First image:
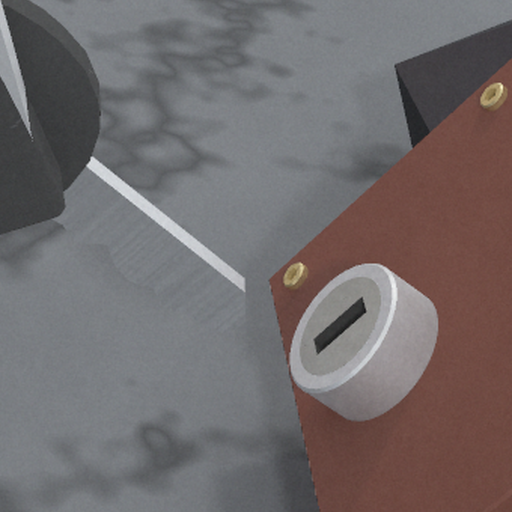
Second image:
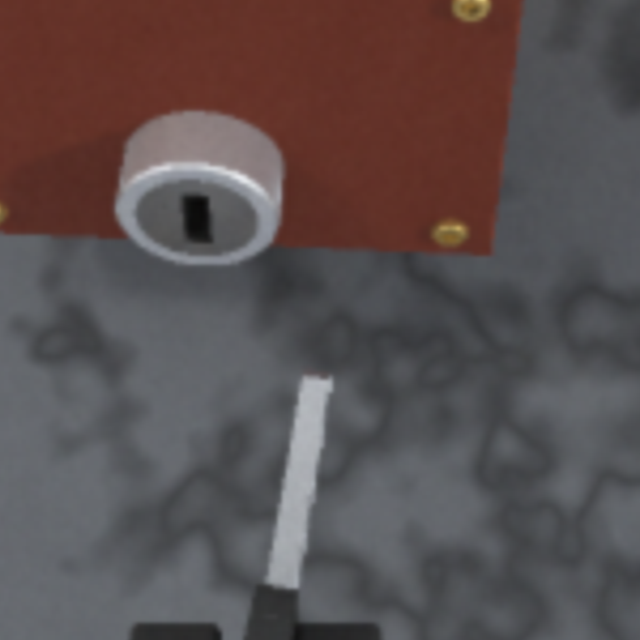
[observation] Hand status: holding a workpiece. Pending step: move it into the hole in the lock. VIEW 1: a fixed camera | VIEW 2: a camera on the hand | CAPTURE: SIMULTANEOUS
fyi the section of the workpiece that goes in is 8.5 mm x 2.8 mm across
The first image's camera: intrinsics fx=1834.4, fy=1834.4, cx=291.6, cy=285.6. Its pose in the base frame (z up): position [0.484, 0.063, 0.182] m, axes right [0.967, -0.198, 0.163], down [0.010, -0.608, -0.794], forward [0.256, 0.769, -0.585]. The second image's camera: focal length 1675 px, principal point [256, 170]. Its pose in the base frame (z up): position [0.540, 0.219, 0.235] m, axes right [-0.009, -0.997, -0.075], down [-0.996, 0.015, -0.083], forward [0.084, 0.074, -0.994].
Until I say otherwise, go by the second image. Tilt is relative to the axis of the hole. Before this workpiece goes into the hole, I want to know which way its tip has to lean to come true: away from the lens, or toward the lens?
Toward the lens
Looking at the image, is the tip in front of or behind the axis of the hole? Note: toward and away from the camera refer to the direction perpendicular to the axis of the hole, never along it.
In front
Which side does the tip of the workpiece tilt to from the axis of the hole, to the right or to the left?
Right
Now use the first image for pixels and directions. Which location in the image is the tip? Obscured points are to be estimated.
[236, 321]
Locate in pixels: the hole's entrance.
[340, 325]
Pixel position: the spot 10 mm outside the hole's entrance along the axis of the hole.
[284, 287]
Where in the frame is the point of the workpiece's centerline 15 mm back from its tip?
[142, 247]
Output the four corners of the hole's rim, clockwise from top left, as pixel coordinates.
[313, 339], [362, 296], [366, 312], [317, 355]
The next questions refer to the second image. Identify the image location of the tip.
[318, 377]
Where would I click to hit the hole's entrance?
[196, 218]
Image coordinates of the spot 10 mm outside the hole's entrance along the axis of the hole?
[187, 288]
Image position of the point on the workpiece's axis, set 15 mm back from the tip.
[297, 498]
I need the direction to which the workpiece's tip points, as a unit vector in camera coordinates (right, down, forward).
[0.16, -0.74, 0.65]
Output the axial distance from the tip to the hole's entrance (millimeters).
20.9 mm
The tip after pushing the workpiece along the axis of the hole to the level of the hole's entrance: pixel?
[328, 224]
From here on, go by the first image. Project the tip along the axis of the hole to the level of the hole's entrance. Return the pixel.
[360, 403]
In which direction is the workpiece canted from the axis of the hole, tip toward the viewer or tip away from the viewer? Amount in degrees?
Toward, 3 degrees
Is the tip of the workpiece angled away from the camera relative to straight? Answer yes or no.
no
